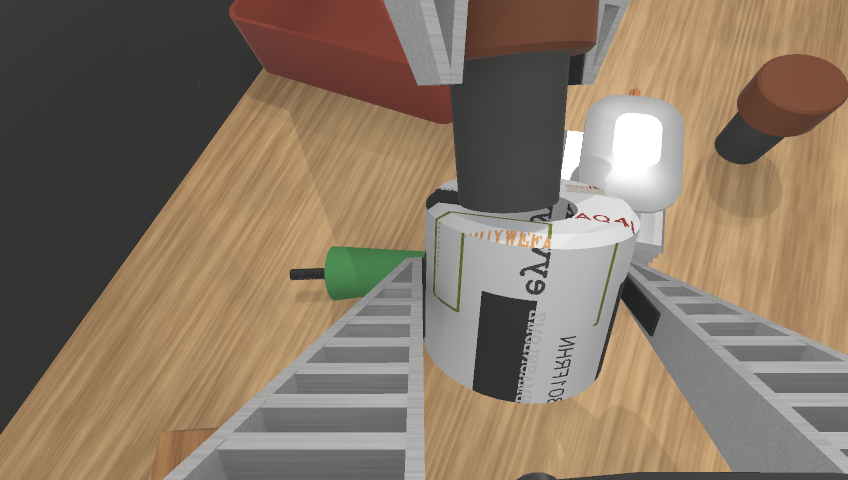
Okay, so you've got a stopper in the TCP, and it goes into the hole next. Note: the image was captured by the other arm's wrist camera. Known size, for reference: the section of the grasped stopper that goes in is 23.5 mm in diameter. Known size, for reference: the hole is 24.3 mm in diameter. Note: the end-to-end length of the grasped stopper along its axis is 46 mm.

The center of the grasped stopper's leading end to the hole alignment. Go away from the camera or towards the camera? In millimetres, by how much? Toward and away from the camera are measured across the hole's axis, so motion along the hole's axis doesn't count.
11 mm away
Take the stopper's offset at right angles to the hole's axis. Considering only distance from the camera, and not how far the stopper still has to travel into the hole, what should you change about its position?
Move it farther from the camera
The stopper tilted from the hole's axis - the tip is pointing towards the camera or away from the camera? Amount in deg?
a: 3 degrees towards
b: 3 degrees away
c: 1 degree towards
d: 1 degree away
a
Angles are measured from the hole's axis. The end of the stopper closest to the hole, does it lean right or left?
It leans right.
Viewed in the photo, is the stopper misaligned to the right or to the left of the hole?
Left
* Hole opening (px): (527, 204)
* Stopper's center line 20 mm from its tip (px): (507, 107)
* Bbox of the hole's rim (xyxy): [478, 190, 577, 221]
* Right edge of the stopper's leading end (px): (558, 198)
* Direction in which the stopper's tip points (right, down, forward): [0.08, 0.94, 0.34]
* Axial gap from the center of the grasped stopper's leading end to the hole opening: 4 mm
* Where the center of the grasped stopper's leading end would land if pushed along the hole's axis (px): (505, 216)
